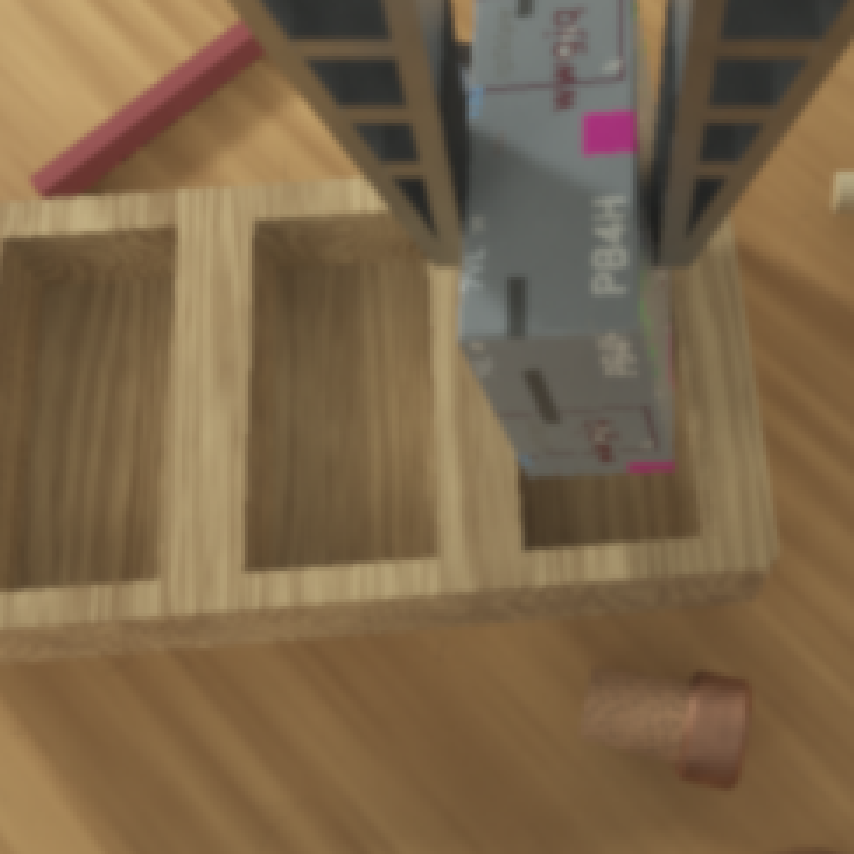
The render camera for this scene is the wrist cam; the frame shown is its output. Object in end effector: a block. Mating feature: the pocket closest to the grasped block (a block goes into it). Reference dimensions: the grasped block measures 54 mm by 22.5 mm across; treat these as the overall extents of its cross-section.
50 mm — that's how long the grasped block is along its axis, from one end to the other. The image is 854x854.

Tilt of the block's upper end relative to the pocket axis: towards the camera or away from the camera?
away

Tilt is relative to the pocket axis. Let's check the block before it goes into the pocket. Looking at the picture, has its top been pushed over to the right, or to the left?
Left

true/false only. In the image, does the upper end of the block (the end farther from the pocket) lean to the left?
true

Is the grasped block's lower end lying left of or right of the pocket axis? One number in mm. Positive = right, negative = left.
-0.4

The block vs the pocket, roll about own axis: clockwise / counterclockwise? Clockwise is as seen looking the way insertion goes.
clockwise

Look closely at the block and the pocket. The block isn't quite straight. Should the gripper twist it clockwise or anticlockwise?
anticlockwise

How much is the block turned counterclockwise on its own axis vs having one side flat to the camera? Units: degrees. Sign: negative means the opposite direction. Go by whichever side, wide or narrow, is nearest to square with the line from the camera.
-14.6

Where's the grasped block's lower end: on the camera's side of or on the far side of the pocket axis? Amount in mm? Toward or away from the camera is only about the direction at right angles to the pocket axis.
far side, 4.1 mm

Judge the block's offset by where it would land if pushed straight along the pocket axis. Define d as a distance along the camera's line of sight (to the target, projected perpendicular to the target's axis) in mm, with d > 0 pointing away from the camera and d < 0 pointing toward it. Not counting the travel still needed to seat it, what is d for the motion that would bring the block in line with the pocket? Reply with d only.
-4.1
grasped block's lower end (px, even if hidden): [601, 315]
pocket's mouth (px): [602, 359]
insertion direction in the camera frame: [0.00, 0.44, 0.90]
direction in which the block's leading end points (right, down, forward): [0.14, 0.48, 0.87]
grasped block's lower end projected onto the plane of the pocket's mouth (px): [600, 336]
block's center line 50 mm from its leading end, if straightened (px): [606, 161]
